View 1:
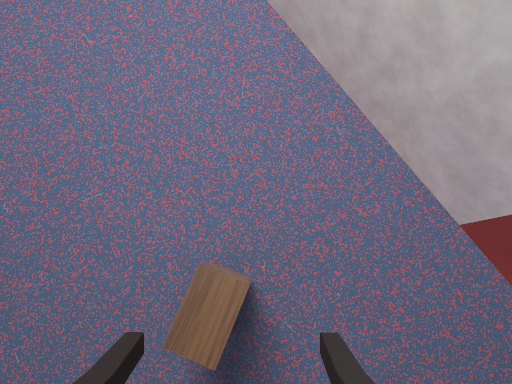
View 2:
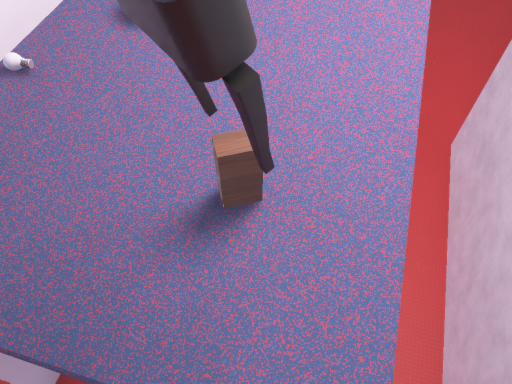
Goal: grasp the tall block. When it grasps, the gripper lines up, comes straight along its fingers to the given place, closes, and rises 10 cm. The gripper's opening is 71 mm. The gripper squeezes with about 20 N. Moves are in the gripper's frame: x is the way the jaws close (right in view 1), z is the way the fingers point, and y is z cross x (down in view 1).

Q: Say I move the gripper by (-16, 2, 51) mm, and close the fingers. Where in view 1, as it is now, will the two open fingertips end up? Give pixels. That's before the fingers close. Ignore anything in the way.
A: (145, 301) and (273, 301)

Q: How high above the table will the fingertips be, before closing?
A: 54 mm

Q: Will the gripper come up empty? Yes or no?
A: No

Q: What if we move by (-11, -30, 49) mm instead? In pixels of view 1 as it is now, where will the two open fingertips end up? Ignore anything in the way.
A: (152, 244) and (282, 244)

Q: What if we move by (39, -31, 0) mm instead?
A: (241, 268) and (419, 268)

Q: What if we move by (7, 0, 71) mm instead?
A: (194, 286) and (310, 286)

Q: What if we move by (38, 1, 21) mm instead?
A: (241, 322) and (393, 322)

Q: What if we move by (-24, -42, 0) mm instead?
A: (81, 240) and (260, 240)

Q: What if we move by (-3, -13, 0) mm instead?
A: (135, 312) and (312, 312)

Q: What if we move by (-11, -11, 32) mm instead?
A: (143, 290) and (286, 290)

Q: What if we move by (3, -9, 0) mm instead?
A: (151, 320) and (328, 320)
